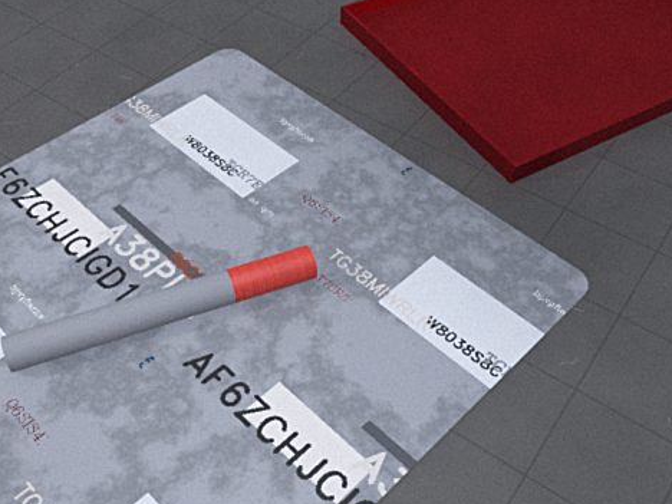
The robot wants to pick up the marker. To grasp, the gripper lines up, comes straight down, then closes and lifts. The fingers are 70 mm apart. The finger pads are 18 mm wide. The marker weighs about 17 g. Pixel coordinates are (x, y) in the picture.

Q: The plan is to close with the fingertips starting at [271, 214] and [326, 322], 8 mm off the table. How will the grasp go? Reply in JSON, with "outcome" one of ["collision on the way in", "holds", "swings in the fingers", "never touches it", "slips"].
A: {"outcome": "holds"}
